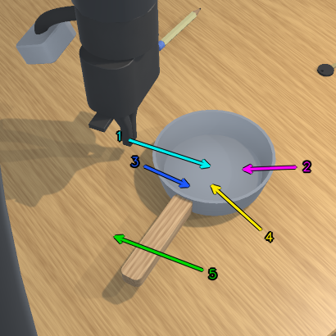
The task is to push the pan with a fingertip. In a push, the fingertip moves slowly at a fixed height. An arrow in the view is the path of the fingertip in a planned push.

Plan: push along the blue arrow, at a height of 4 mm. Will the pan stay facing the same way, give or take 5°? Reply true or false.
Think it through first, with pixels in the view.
The push goes from [145, 166] to [187, 185].
In the view, it goes mostly right.
The center of mass is at [209, 172].
The push's line passes below the center of mass.
Pushing right, below the center of mass, turns it counterclockwise.
Answer: false
